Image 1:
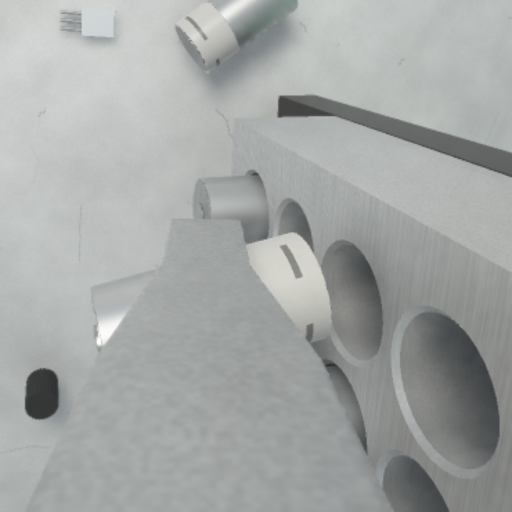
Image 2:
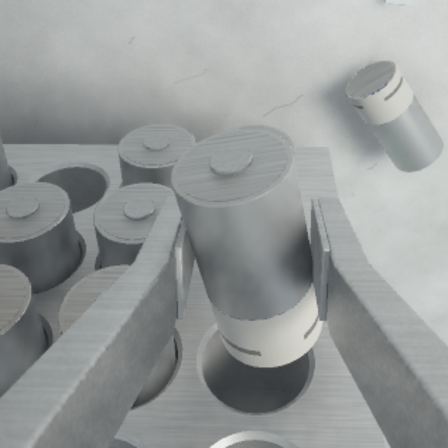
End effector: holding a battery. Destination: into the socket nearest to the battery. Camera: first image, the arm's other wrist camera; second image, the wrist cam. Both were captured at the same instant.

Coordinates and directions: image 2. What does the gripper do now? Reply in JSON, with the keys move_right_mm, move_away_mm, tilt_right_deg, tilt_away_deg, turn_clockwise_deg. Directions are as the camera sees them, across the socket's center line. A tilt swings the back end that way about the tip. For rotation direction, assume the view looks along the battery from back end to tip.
{"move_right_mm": -3.7, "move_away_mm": -3.9, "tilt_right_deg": 11, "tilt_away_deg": 0, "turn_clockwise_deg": 0}

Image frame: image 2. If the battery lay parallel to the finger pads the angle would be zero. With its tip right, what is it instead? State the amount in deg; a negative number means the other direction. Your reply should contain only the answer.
11
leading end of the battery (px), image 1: (307, 284)
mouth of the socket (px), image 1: (347, 302)
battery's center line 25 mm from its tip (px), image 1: (209, 312)
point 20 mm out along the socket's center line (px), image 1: (270, 311)
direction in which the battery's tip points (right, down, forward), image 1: [0.95, -0.23, 0.19]
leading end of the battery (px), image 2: (271, 321)
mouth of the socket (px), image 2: (255, 357)
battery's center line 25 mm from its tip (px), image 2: (253, 250)
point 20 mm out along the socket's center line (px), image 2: (256, 304)
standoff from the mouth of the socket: 9 mm
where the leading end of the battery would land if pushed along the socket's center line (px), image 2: (270, 344)
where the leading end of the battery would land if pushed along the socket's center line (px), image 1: (341, 280)
